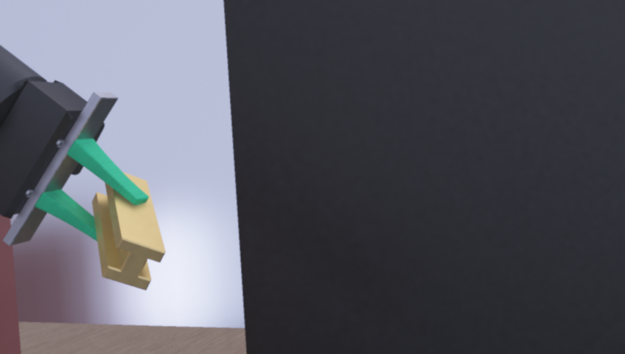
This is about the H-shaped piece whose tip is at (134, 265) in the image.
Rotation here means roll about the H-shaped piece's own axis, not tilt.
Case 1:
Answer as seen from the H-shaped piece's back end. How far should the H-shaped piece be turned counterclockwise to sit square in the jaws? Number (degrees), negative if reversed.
6
